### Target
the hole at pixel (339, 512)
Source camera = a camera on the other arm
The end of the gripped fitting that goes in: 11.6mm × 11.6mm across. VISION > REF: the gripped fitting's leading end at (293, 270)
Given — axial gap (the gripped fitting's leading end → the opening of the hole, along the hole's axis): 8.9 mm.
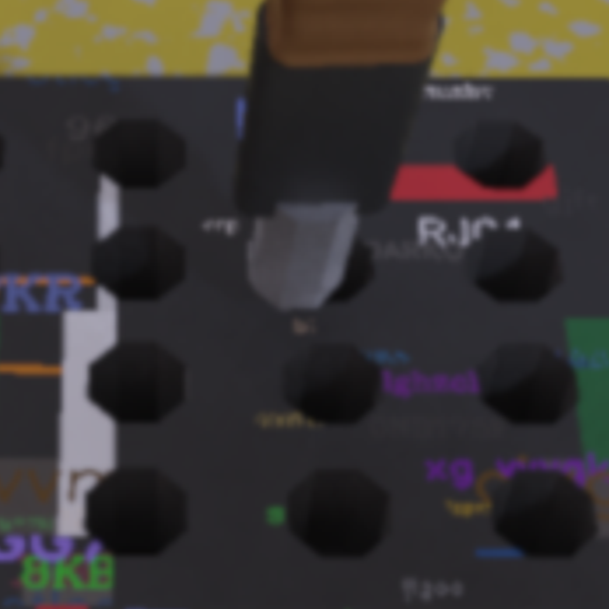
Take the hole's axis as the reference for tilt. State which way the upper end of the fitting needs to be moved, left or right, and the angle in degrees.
Left, 3.3 degrees

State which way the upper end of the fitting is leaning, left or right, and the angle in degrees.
Right, 3.3 degrees

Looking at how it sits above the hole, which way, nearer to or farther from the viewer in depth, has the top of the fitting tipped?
Toward the viewer

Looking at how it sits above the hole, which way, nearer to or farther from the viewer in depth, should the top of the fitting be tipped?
Away from the viewer

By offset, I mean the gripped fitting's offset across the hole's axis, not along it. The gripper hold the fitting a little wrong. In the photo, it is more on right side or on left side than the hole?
Left side

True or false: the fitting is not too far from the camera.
False

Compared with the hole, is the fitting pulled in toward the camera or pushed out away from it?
Pushed out

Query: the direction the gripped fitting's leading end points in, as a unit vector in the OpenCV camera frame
[-0.02, 0.28, 0.96]

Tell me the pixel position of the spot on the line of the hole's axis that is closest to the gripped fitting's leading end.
(346, 474)

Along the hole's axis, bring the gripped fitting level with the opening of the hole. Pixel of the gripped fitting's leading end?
(288, 313)
